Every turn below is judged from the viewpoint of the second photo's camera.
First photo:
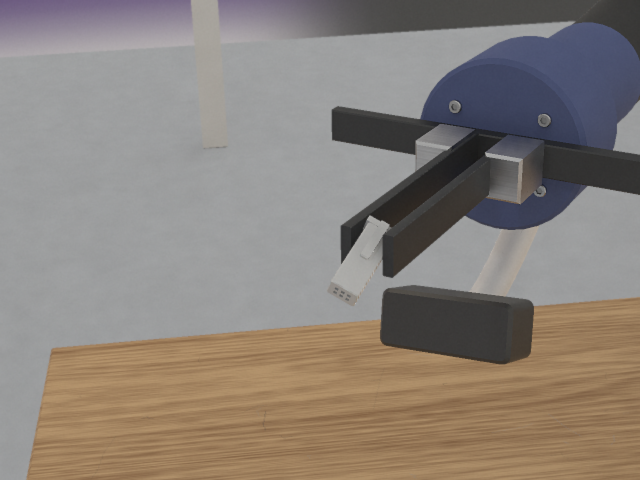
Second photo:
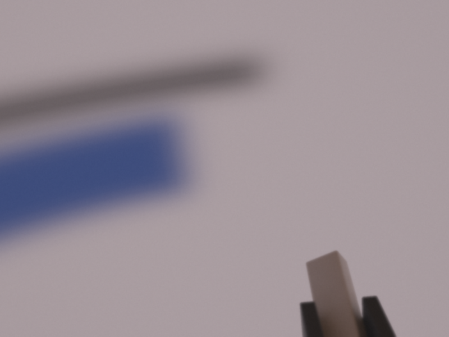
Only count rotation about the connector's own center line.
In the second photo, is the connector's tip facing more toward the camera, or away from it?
Away

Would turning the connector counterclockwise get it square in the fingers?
No
